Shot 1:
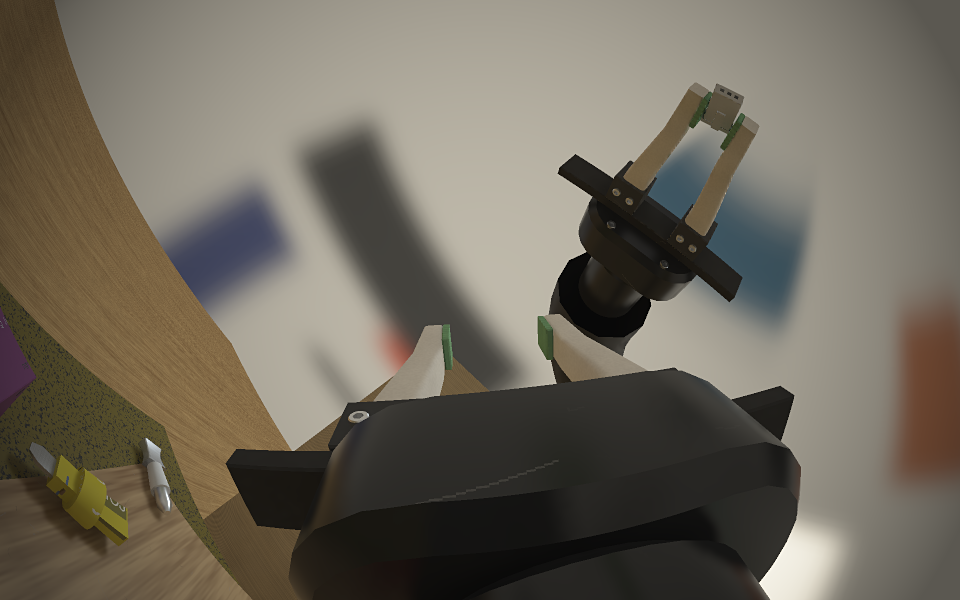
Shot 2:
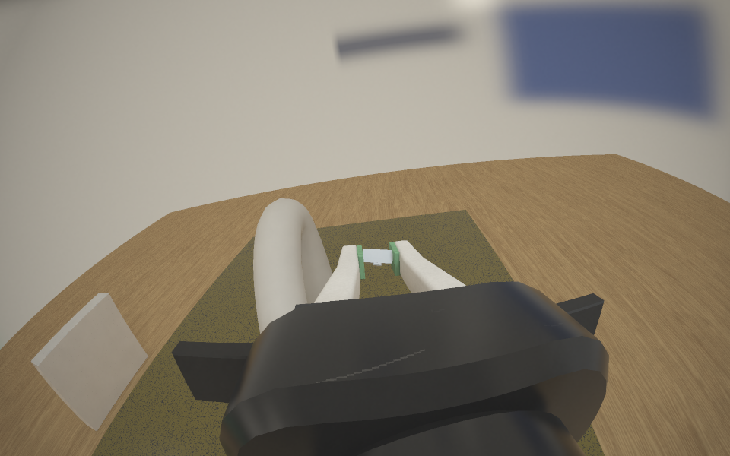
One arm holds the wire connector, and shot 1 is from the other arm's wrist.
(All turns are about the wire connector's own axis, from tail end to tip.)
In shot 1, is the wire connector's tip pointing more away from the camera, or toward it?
Toward
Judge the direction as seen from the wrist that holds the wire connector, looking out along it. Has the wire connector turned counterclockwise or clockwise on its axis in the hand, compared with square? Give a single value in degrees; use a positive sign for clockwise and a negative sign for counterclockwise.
9
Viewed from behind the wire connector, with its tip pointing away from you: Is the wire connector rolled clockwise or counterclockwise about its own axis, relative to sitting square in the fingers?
Clockwise
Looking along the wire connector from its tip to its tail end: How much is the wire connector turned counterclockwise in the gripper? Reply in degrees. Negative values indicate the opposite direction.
9
